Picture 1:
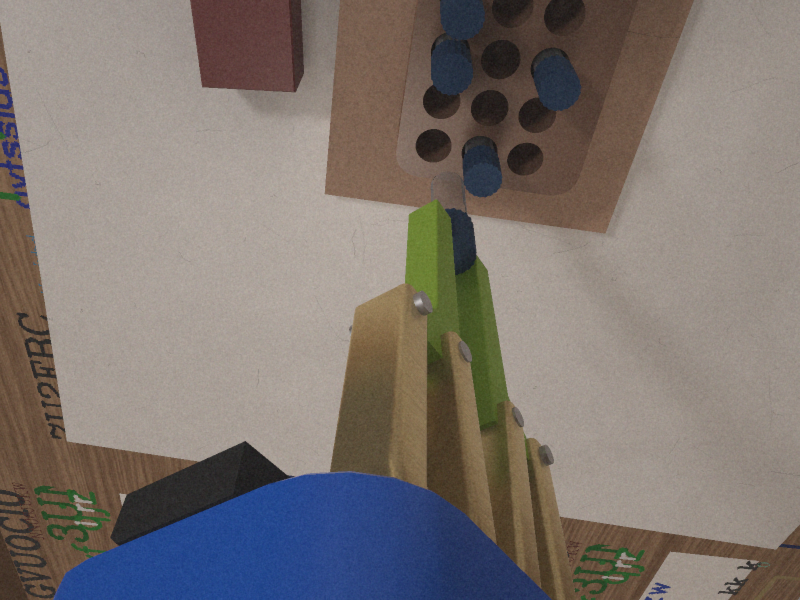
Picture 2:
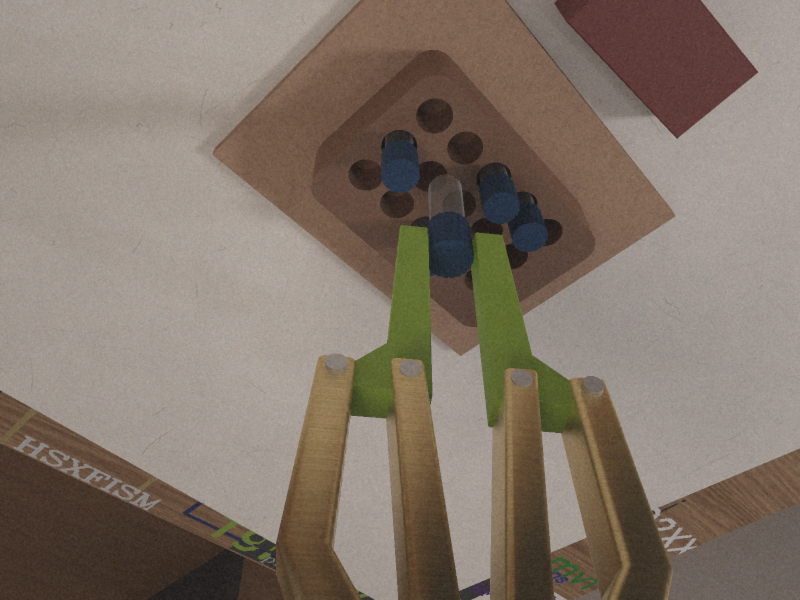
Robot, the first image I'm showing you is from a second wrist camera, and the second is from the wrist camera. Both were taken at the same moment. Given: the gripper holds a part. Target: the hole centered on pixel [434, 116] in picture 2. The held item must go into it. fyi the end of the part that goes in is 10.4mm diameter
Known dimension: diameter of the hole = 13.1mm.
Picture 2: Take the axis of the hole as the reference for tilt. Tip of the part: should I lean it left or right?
Left.
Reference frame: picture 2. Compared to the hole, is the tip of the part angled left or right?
Right.
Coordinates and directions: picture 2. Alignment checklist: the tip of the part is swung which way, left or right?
right
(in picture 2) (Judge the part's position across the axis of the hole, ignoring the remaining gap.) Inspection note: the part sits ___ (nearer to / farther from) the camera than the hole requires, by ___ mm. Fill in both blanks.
Farther from, 6 mm
